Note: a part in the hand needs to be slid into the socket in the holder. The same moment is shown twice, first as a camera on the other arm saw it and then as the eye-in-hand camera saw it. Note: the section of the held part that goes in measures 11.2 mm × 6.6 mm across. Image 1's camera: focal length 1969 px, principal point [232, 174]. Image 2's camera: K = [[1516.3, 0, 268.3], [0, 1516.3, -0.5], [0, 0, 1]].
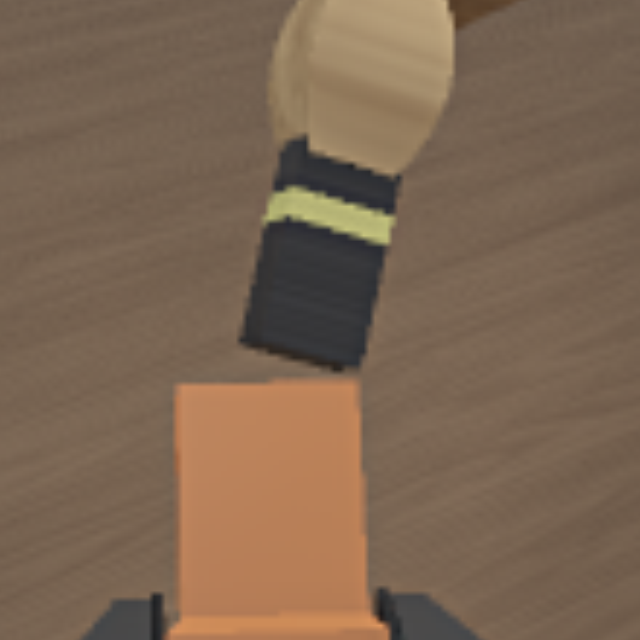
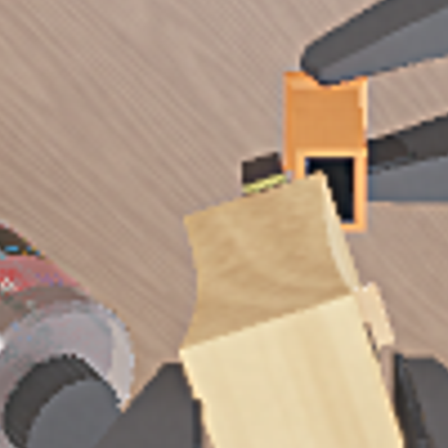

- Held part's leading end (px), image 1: [299, 357]
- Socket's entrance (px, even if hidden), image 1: [263, 393]
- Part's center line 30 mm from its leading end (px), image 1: [358, 79]
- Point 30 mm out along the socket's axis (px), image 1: [253, 93]
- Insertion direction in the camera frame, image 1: [0.03, 0.96, -0.27]
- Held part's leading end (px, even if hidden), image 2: [269, 185]
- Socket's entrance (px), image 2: [330, 190]
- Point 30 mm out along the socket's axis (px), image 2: [337, 296]
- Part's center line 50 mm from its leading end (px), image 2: [286, 305]
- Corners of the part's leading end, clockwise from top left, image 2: [242, 163], [277, 151], [296, 208], [261, 219]
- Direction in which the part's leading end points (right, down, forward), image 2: [-0.05, -0.21, 0.98]
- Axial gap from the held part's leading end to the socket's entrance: 5.3 mm
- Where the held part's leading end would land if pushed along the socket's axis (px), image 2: [269, 168]
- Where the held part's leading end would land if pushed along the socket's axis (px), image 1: [301, 409]
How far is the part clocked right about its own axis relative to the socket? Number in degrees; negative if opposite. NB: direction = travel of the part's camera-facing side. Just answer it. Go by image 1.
18
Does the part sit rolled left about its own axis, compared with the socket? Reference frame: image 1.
No
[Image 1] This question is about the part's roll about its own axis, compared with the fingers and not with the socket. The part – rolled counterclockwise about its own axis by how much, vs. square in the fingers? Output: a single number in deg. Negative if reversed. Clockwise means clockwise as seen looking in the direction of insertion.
18
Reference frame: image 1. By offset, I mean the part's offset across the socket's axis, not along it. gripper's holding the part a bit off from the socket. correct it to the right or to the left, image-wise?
to the left
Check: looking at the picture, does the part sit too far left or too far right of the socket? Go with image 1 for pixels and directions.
Too far right
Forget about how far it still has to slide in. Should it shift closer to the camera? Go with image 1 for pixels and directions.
Yes
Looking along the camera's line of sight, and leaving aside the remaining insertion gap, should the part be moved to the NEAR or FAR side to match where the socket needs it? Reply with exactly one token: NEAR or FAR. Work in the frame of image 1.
NEAR
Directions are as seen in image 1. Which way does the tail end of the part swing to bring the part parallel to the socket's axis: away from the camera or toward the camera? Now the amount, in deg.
Away, 2°
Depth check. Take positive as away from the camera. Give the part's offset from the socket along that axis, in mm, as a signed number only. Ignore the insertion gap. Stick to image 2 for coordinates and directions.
-4.9
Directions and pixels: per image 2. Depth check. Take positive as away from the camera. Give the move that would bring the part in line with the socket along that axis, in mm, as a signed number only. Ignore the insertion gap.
+4.9
